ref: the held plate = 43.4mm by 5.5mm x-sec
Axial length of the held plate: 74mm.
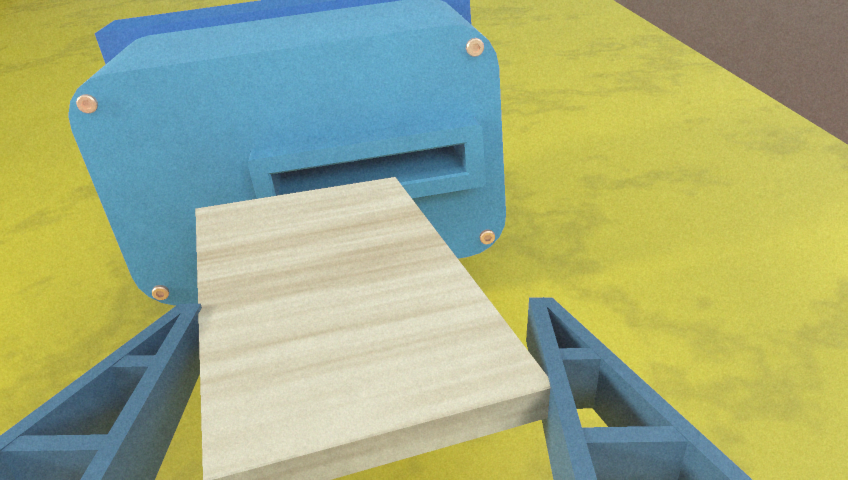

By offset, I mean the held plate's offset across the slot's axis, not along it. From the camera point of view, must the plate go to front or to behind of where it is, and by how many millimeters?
To front, 2.7 mm

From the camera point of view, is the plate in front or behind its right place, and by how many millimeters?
Behind, 2.7 mm

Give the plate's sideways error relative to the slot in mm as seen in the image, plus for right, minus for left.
-16.1 mm

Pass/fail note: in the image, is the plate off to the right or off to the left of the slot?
Off to the left

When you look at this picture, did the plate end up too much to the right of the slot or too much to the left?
left

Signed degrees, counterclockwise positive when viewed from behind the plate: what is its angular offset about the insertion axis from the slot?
-5

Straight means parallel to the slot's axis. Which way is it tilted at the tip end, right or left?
left

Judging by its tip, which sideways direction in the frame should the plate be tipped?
Right

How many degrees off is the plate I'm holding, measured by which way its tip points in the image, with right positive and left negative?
-10°
